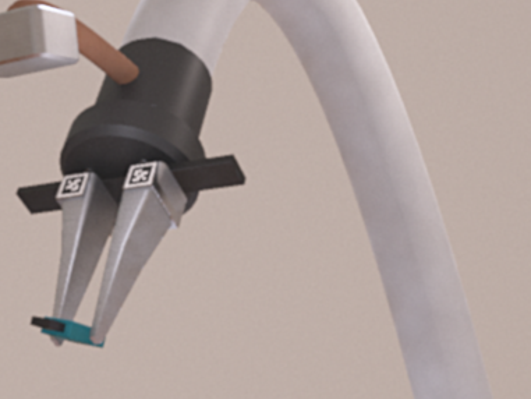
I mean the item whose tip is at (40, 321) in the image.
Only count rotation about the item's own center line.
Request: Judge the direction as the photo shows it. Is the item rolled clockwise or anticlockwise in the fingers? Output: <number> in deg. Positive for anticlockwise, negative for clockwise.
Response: -12
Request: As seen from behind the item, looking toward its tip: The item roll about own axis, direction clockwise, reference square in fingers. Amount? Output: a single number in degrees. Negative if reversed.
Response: -12
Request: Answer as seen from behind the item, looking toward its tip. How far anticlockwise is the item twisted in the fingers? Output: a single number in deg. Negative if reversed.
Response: 12
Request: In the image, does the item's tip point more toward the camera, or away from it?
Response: toward
